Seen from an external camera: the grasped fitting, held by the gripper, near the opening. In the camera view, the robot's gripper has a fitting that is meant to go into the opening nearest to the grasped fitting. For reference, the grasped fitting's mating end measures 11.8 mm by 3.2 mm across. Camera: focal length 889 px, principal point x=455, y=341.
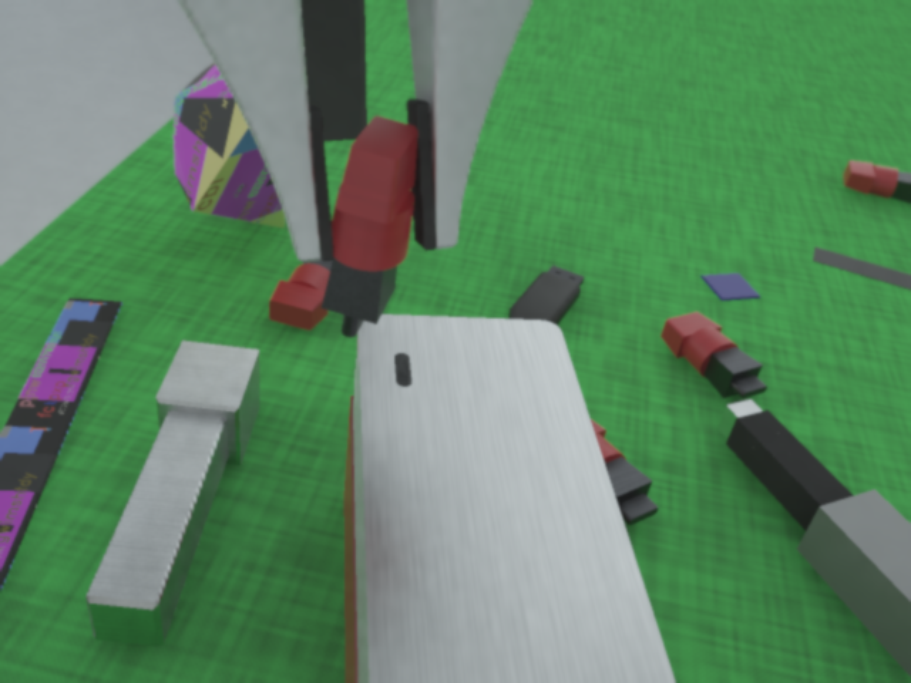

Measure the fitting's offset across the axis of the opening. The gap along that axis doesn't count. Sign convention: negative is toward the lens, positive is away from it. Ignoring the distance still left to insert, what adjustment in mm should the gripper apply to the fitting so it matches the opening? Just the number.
9.4
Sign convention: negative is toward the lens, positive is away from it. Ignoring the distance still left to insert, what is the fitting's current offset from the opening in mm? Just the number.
-9.4
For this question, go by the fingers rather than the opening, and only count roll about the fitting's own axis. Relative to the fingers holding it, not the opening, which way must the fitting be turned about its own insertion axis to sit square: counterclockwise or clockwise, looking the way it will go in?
Counterclockwise
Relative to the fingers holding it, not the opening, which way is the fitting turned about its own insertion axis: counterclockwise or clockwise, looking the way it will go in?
Clockwise
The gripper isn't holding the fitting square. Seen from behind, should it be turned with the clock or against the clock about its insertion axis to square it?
It should be turned against the clock.
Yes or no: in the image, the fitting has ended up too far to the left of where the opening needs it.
Yes
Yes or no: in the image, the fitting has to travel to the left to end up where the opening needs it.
No
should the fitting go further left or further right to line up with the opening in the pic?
further right
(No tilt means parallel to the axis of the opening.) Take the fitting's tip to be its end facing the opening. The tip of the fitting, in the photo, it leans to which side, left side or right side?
left
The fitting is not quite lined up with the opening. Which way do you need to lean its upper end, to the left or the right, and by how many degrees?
To the left, 5°
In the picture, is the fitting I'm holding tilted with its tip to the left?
Yes
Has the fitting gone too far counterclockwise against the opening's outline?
No
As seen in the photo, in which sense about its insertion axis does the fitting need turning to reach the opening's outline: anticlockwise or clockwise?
anticlockwise
